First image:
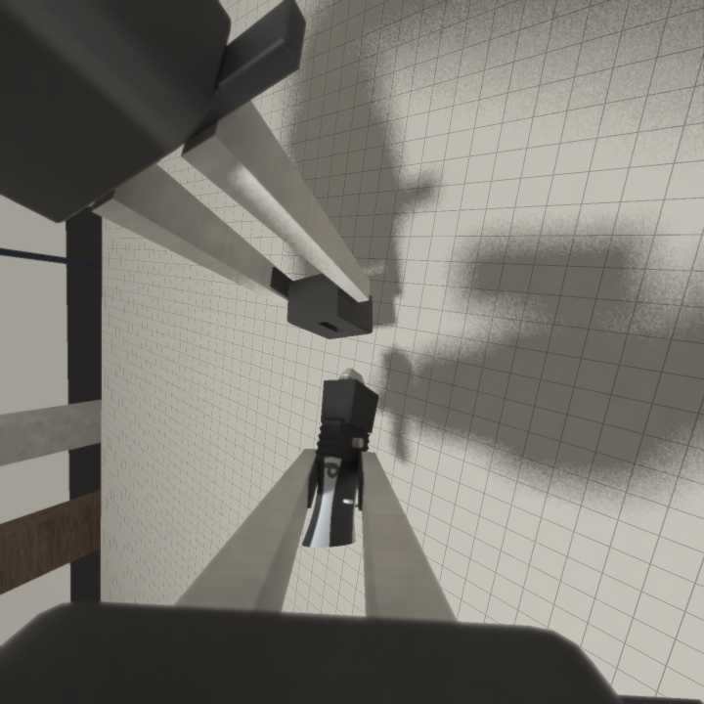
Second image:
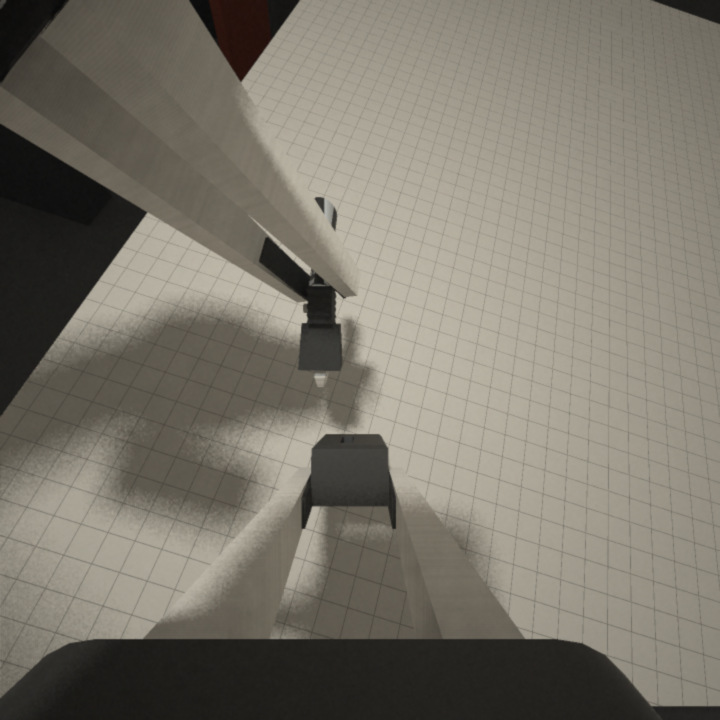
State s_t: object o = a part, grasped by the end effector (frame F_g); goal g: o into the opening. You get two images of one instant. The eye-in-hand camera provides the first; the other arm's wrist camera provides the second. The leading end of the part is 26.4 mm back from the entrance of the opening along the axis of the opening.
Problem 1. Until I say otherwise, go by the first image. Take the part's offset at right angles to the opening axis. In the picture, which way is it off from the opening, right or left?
right
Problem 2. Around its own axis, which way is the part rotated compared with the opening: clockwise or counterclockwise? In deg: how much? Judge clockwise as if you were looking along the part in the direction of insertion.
1.2 deg counterclockwise
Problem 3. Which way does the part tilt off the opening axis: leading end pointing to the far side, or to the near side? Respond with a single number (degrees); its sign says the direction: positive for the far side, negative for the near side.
+11.2
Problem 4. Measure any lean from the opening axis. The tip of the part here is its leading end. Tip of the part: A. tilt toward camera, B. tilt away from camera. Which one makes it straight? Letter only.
A
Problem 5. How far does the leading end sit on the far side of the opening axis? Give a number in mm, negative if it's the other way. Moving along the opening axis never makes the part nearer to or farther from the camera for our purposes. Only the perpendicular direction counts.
-3.4
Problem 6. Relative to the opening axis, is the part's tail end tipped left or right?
Left
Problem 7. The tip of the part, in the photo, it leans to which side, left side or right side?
right
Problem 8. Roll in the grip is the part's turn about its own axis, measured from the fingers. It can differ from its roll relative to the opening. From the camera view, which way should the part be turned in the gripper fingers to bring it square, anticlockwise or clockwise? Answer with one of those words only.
clockwise
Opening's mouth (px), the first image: [331, 327]
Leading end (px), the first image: [354, 372]
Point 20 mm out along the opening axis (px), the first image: [331, 361]
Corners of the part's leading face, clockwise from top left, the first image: [346, 368], [351, 367], [362, 376], [357, 376]
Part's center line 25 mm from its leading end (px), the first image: [348, 417]
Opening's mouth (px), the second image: [347, 439]
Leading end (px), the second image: [322, 384]
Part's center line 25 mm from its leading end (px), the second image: [322, 334]
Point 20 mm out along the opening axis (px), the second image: [347, 397]
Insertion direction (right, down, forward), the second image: [0.00, 0.99, -0.12]
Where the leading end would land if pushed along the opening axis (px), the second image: [321, 438]
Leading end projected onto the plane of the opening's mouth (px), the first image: [354, 325]
